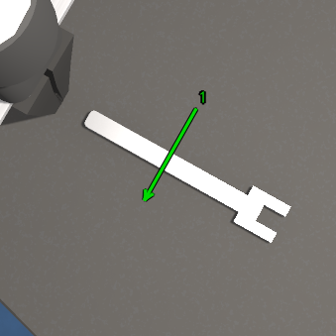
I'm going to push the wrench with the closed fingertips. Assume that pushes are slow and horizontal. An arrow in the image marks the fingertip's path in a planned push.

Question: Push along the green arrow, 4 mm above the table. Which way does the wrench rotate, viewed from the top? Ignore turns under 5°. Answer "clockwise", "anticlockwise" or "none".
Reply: anticlockwise
